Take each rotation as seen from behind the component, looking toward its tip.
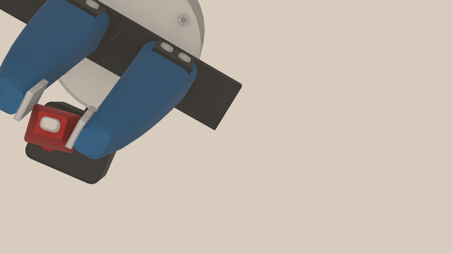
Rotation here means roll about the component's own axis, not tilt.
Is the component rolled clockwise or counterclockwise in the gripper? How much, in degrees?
Clockwise, 14.0 deg
